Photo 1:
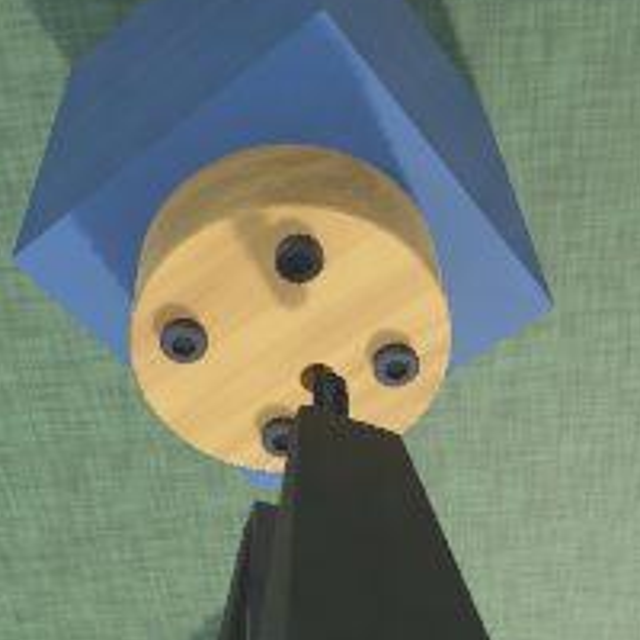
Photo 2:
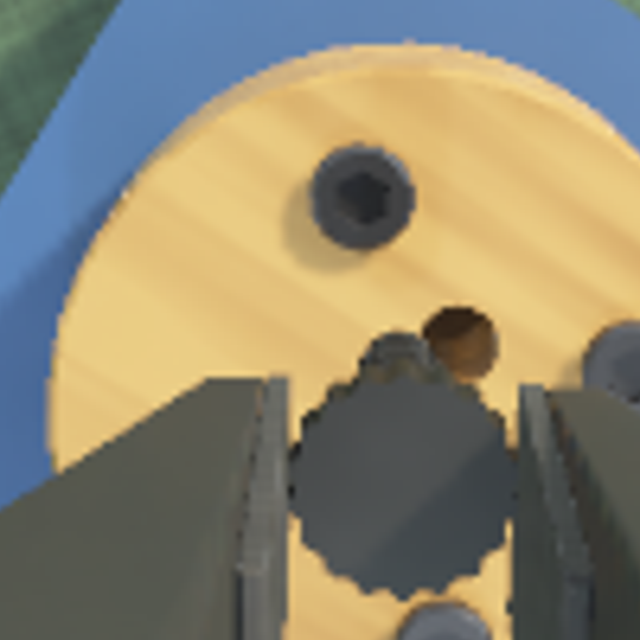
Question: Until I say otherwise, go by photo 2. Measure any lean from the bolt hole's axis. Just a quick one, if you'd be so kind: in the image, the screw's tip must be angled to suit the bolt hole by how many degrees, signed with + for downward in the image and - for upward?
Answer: +2°
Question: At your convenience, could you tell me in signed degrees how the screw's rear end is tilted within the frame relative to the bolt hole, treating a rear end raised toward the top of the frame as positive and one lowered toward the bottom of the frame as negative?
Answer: -2°
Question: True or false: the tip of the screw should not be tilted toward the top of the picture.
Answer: True
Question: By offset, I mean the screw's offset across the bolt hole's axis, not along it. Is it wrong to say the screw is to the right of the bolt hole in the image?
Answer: Yes
